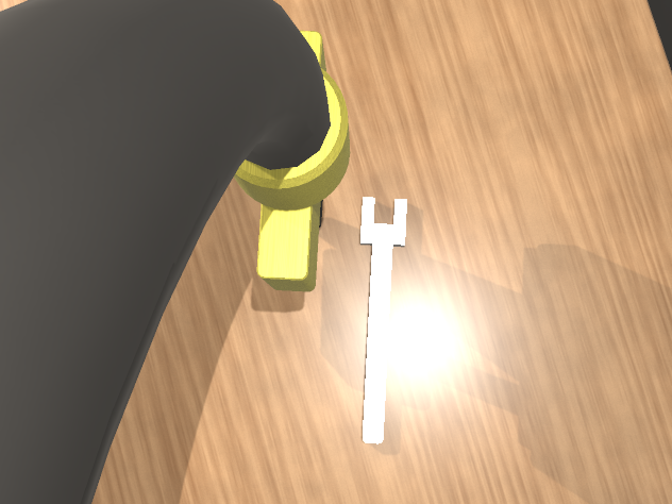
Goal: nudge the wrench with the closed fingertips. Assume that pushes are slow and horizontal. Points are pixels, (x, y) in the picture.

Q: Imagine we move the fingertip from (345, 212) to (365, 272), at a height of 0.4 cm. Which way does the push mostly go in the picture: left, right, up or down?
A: down

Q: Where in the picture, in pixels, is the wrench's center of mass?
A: (379, 307)

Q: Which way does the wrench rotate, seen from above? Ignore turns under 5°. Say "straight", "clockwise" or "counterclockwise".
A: straight
